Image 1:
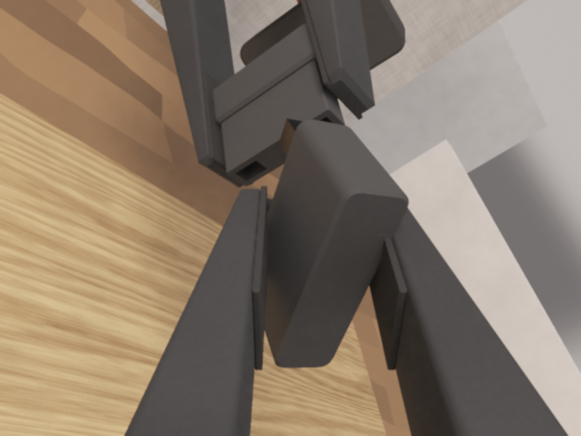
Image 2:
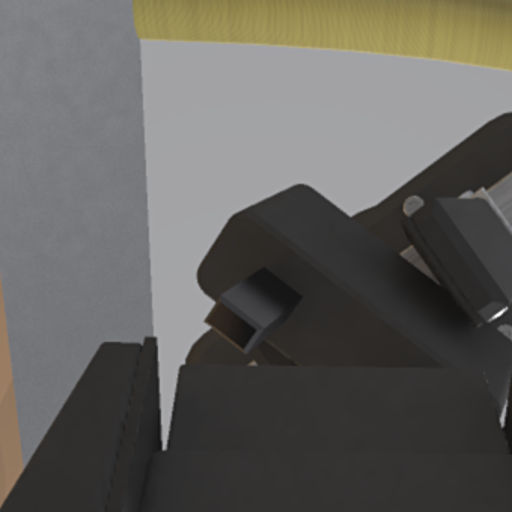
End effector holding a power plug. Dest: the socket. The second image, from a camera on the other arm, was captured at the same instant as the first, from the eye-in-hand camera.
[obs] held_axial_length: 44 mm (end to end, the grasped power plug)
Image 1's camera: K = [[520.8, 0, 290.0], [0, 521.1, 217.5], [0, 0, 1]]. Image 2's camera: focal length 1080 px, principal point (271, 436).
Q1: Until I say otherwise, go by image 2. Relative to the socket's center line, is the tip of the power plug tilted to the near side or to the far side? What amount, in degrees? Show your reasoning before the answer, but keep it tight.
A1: Tip at (308, 384)
30 mm back along its center line: (367, 319)
If it were straight, that would be at (302, 276)
The difference has a component of 42.2 px to the far side
At about 6.58 px/mm, that's 42.2 / 6.58 = 6.4 mm
Its back end leans asin(6.4 / 30) = 12° that way, so its tip points to the near side
Final answer: 12° to the near side
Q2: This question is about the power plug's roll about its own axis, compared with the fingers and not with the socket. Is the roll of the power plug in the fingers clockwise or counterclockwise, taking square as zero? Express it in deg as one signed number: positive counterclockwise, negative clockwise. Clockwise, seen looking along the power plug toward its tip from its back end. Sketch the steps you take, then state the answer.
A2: Across its tip, its midline runs from (210, 309) to (406, 460)
Square in the fingers, that would run from (234, 283) to (380, 482)
So it's rolled about 17° clockwise
Final answer: -17
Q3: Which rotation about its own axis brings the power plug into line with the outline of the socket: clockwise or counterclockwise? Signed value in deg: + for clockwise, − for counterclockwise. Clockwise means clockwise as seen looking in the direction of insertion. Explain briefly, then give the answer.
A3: Across its tip, its midline runs from (210, 309) to (406, 460)
Matched to the socket, that would run from (192, 367) to (430, 402)
So it's rolled about 31° counterclockwise
Final answer: 31
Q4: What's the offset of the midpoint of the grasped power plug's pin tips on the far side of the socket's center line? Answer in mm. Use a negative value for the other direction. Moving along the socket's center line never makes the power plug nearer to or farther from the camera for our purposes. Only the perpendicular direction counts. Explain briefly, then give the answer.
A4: Image 2: tip at (308, 384), socket at (330, 400)
Image 1: tip at (276, 170), socket at (284, 150)
Let g be the gap along the axis, d the offset away from image 2's camera, and s the offset to the right in image 2
s ≈ -2.4 mm
In image 2 it looks 2.0 mm out along the axis: 0.51 g - 0.86 d - 0.02 s = 2.0
In image 1 it looks 4.5 mm out along the axis: 0.76 g - 0.59 d - 0.27 s = 4.5
Solving: g = 6.1 mm, d = 1.4 mm
Final answer: 1.4
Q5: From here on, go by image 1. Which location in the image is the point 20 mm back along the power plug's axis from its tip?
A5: (300, 216)
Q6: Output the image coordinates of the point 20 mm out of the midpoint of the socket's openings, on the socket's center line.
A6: (296, 215)
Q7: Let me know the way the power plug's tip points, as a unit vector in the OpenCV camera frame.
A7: [-0.27, -0.57, 0.77]
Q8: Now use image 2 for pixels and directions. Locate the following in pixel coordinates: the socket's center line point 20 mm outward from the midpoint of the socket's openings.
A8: (323, 317)
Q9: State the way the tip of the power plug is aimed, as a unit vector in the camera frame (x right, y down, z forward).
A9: [-0.30, 0.34, -0.89]
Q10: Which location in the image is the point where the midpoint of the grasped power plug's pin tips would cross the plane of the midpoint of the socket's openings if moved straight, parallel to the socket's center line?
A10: (309, 413)
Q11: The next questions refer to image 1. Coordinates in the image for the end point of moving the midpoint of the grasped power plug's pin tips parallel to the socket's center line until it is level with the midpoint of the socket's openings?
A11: (273, 151)
